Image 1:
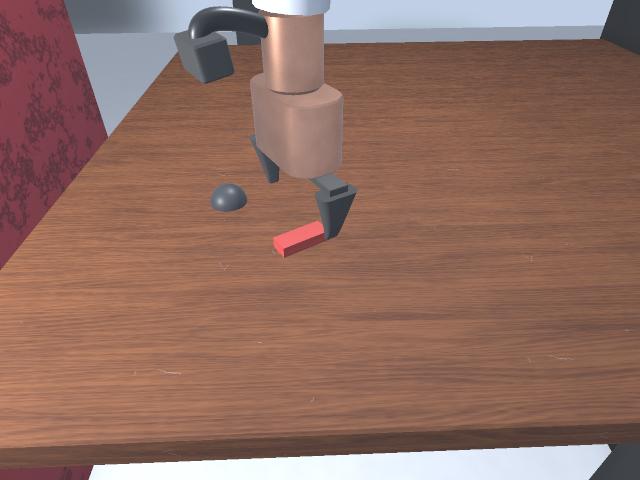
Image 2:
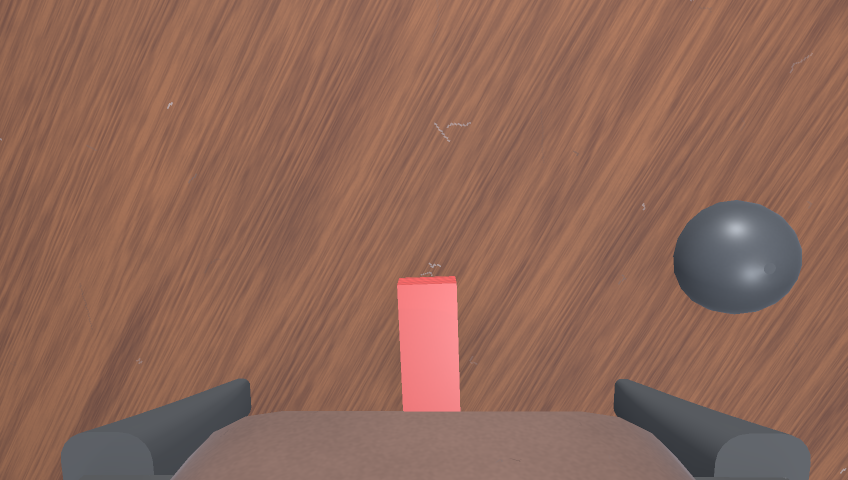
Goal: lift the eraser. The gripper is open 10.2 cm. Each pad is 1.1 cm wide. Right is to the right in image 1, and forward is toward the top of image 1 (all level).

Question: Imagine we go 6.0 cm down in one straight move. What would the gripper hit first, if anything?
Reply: The table
